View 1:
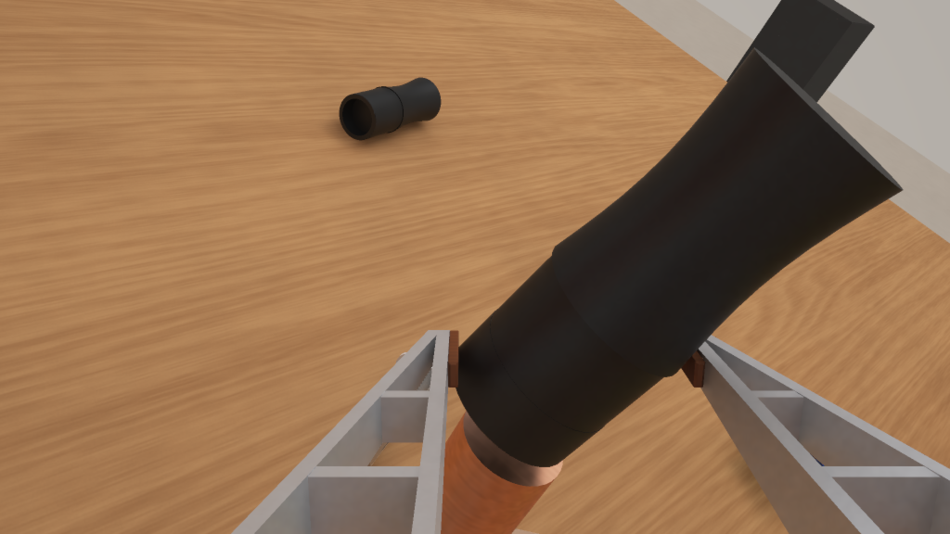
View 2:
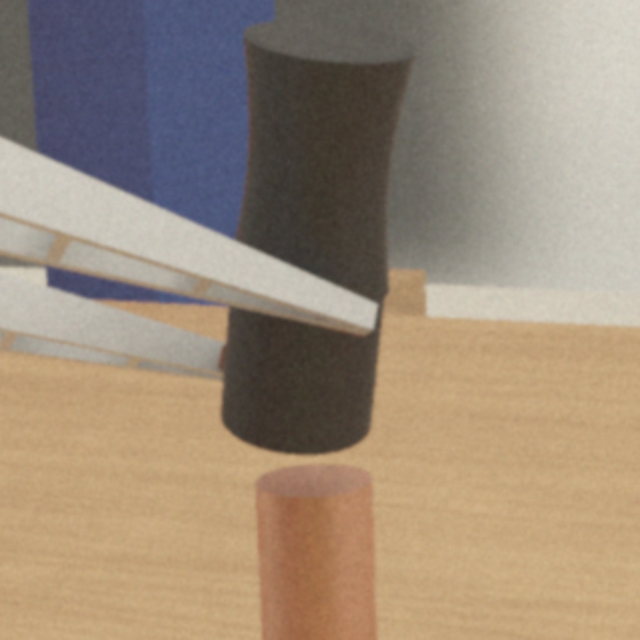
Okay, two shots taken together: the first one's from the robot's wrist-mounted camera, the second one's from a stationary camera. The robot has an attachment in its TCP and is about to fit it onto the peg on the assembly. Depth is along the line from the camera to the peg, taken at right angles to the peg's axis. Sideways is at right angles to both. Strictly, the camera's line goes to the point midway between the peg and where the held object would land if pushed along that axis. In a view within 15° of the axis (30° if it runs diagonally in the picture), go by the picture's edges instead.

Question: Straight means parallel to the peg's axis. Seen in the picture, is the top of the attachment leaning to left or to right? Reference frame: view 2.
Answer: right
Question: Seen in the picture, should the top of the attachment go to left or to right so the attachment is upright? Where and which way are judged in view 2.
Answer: left
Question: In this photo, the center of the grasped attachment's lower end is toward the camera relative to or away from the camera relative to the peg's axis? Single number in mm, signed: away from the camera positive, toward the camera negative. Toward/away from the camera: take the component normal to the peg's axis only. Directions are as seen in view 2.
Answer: 4.8
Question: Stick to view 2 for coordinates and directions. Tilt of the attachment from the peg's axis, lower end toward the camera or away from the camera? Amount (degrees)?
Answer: away, 13°
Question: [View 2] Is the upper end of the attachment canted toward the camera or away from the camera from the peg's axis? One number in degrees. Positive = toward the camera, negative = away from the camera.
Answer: 13
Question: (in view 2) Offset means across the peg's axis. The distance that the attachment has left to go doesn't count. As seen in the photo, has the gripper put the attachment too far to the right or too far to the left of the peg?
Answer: It has put it too far to the left.
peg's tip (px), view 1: (513, 438)
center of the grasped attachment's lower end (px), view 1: (510, 401)
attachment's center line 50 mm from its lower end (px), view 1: (717, 215)
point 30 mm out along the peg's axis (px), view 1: (589, 331)
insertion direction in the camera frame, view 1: [-0.40, 0.73, 0.55]
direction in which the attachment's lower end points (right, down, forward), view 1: [-0.62, 0.65, 0.44]
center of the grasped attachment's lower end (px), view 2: (296, 420)
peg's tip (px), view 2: (314, 479)
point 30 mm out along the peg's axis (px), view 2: (307, 317)
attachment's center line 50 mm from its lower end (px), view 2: (319, 159)
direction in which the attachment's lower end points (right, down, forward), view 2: [-0.12, 0.92, 0.38]
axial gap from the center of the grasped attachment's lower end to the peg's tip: 10.0 mm
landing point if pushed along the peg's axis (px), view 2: (298, 473)
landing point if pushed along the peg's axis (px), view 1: (488, 435)
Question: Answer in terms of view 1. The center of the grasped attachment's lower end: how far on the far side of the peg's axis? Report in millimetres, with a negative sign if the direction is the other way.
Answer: -3.5
